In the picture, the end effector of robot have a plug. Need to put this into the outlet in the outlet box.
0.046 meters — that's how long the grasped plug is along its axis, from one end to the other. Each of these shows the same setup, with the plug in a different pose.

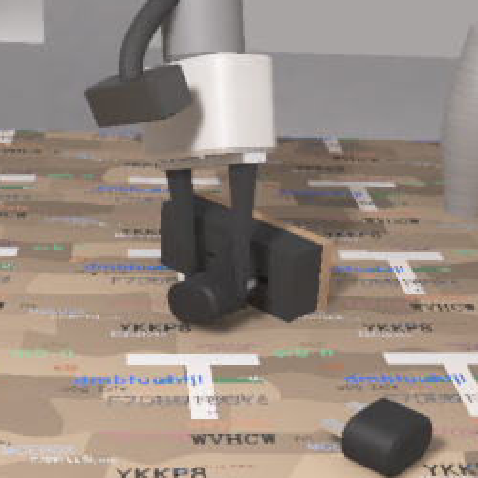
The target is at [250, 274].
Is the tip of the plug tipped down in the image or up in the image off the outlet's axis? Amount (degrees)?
Up, 2 degrees

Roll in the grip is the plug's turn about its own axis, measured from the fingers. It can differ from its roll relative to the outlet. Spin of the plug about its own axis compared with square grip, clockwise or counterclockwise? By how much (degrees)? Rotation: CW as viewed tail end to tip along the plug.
Clockwise, 1 degree
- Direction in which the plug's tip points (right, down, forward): [0.63, -0.31, 0.71]

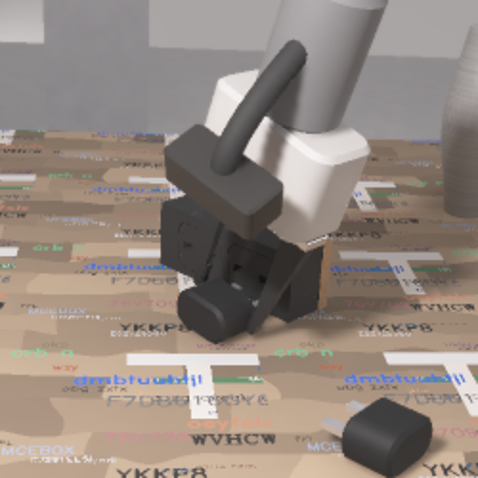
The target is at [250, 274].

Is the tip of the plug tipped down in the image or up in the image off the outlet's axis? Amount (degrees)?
0 degrees

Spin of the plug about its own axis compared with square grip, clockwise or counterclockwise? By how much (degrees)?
Counterclockwise, 10 degrees
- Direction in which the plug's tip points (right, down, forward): [0.67, -0.28, 0.69]

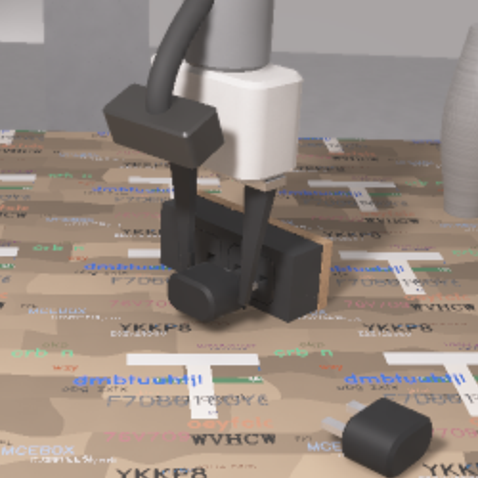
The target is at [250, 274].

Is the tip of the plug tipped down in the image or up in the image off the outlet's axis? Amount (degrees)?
0 degrees

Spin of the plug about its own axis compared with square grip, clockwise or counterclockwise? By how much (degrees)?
0 degrees
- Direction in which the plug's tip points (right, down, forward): [0.67, -0.28, 0.69]

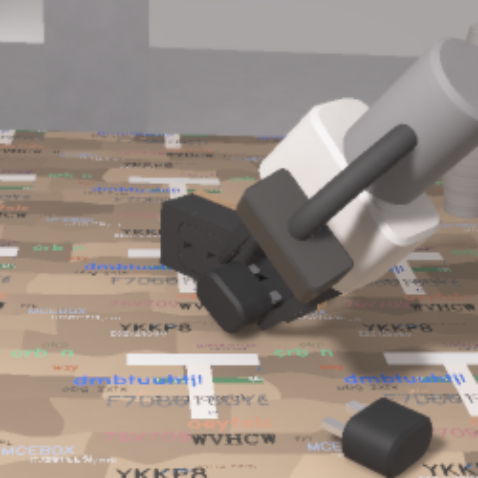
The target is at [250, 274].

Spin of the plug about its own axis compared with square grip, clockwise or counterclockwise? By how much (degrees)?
Counterclockwise, 9 degrees
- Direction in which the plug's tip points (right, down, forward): [0.64, -0.28, 0.72]

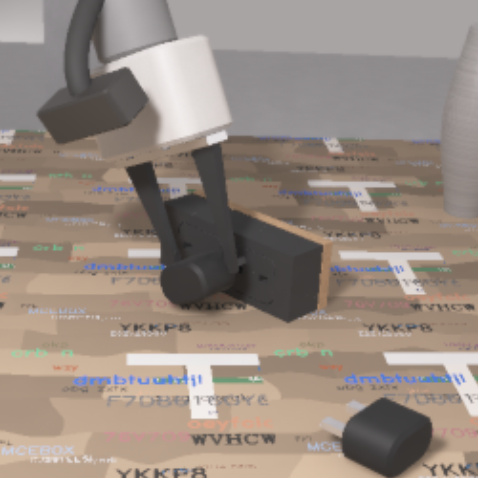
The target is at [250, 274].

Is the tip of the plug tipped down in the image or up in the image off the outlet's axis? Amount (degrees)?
Up, 3 degrees

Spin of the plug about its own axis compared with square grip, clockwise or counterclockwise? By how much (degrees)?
Counterclockwise, 3 degrees
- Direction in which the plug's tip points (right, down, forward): [0.64, -0.32, 0.70]

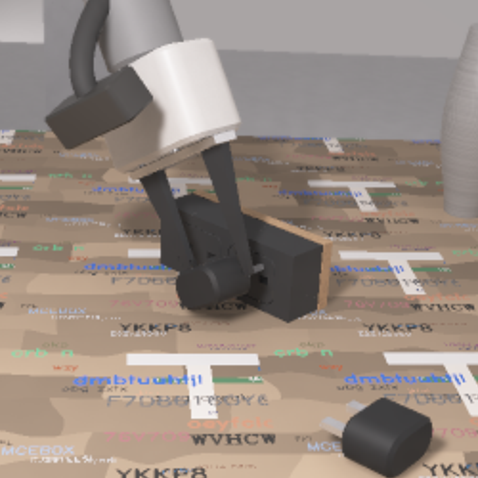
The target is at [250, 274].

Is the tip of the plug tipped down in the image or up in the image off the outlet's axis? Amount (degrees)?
Down, 2 degrees

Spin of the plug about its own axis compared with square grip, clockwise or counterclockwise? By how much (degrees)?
0 degrees
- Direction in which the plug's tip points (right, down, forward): [0.71, -0.27, 0.65]

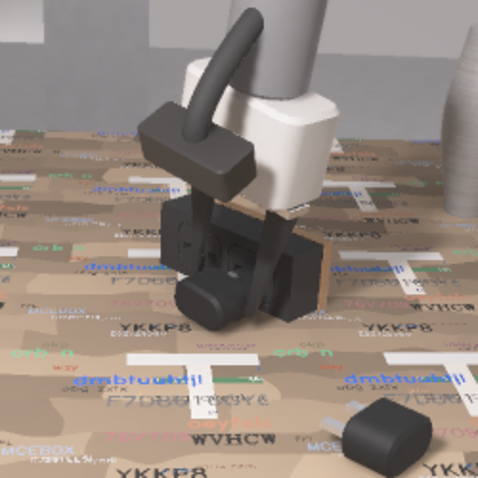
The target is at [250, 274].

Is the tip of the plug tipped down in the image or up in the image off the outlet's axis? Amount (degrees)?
Up, 2 degrees

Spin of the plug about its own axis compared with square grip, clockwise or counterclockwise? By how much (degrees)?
Counterclockwise, 3 degrees
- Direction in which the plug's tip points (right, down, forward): [0.66, -0.32, 0.68]

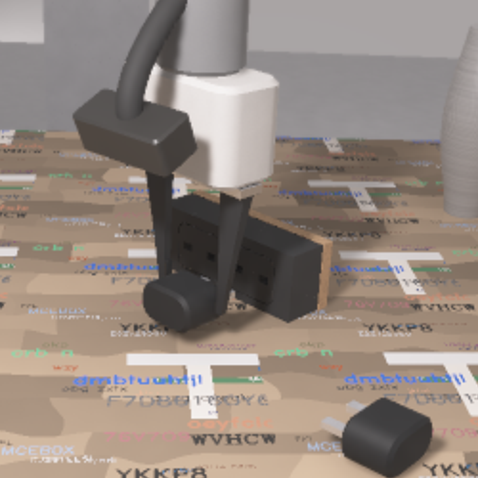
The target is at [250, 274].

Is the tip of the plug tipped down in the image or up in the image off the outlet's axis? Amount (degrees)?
0 degrees

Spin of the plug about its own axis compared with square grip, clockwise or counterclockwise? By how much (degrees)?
0 degrees
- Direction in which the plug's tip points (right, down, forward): [0.67, -0.28, 0.69]
